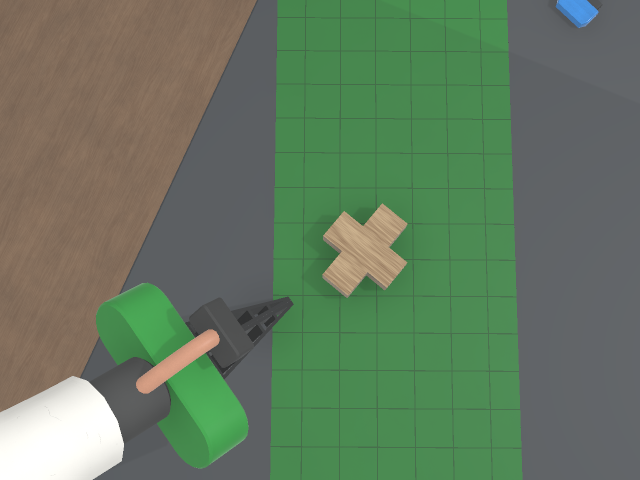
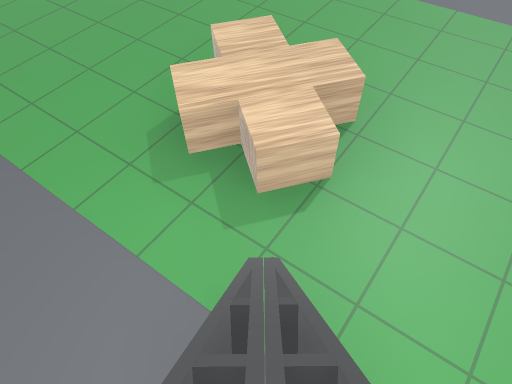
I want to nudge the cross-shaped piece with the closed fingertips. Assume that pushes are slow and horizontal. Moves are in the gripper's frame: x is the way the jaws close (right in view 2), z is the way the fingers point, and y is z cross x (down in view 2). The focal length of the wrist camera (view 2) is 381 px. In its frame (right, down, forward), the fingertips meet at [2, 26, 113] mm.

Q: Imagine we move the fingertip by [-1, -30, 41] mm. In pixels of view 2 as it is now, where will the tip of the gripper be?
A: [258, 154]

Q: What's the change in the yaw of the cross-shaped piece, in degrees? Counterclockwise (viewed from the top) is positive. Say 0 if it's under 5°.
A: 0

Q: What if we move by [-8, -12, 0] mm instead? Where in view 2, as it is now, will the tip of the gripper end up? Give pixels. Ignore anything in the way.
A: [234, 241]
